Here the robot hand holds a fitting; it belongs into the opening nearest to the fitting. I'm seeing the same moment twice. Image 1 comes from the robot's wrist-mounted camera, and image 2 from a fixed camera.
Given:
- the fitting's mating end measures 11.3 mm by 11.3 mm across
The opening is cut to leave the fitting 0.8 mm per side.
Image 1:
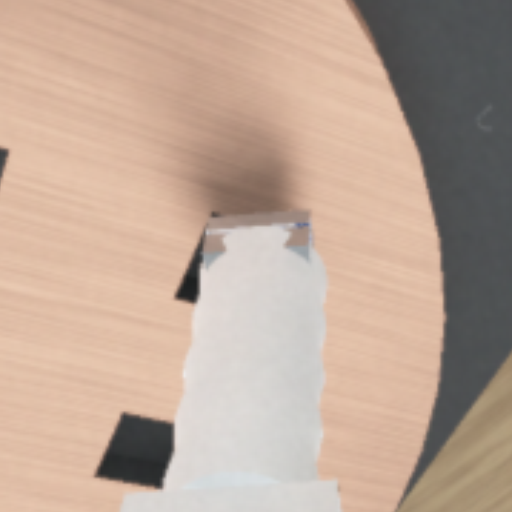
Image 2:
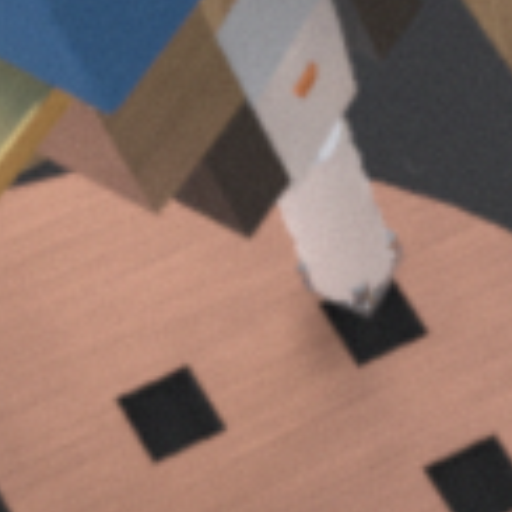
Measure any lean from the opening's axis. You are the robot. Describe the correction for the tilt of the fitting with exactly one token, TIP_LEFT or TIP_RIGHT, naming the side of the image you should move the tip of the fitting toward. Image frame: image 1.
TIP_LEFT
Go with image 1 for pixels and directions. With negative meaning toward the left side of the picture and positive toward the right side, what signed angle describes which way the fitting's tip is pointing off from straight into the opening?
+10°
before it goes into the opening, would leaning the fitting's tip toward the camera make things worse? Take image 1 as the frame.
no
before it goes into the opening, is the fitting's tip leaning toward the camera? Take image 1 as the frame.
no
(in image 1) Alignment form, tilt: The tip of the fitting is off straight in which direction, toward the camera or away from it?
The tip is off straight by 10° away from the camera.
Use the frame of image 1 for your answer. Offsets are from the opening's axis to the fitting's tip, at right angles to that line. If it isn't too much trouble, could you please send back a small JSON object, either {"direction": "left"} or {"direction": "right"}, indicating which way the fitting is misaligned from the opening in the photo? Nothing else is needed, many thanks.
{"direction": "right"}
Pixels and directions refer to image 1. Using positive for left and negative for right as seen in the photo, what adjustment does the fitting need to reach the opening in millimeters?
+3.1 mm
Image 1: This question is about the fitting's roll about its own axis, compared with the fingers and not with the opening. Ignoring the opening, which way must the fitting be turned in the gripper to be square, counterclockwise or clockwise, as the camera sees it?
It must be turned clockwise in the gripper.
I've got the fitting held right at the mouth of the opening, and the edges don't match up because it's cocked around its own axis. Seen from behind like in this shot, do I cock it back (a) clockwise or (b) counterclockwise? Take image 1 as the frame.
a
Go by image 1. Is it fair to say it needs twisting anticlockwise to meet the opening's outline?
No
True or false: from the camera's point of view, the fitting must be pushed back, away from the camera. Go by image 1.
True
